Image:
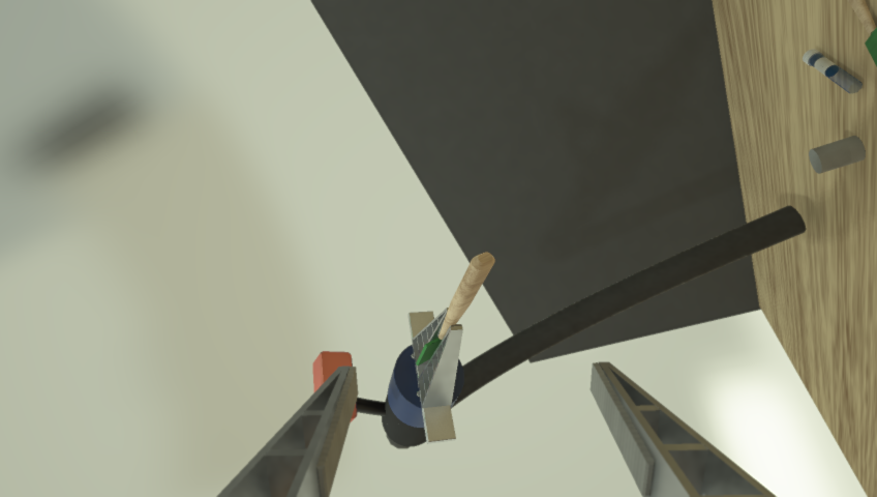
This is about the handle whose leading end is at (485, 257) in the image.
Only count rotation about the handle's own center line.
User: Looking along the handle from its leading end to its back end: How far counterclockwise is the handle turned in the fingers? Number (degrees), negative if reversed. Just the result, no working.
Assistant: 24.3
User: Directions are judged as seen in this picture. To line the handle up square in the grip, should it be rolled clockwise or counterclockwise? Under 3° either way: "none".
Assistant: Clockwise
